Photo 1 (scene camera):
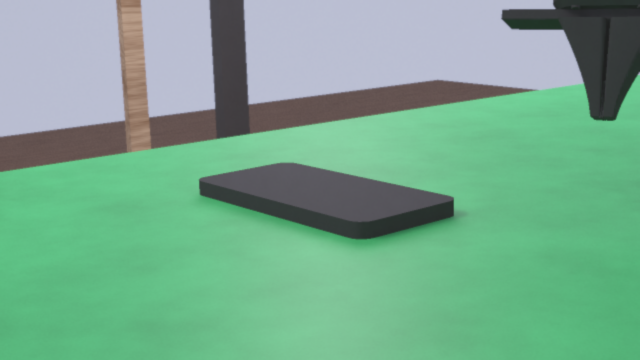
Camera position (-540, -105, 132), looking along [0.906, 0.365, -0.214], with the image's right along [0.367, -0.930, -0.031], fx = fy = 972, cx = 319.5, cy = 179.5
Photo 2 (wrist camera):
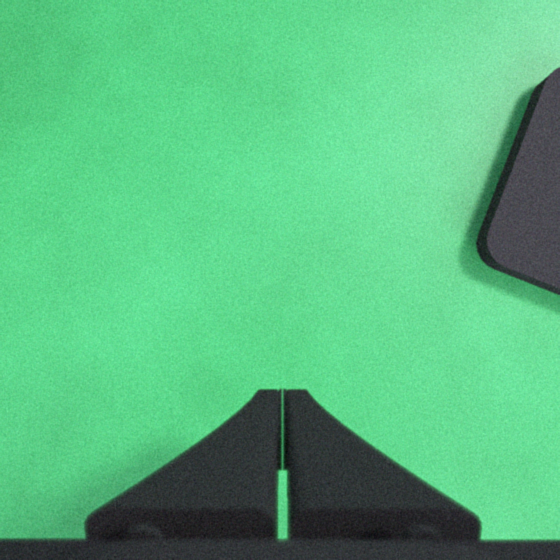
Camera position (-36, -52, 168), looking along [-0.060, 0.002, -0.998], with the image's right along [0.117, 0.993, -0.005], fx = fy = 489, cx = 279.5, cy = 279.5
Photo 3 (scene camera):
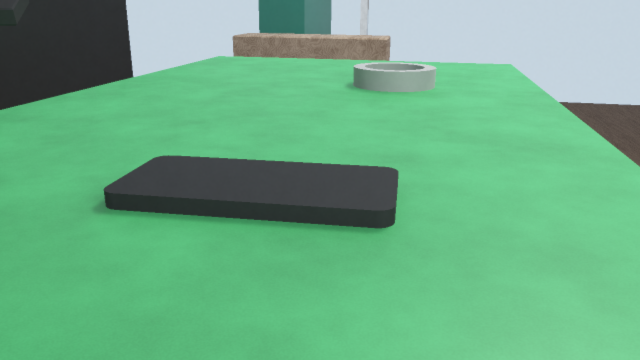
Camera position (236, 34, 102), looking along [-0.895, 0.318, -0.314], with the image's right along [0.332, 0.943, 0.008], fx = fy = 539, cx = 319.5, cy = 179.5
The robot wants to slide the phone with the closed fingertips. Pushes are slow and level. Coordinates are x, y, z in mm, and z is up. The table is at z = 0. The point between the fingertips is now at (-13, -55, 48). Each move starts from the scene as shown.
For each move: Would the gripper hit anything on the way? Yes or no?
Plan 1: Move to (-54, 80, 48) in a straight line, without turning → No
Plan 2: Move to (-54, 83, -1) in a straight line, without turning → Yes
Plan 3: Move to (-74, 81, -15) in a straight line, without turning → Yes
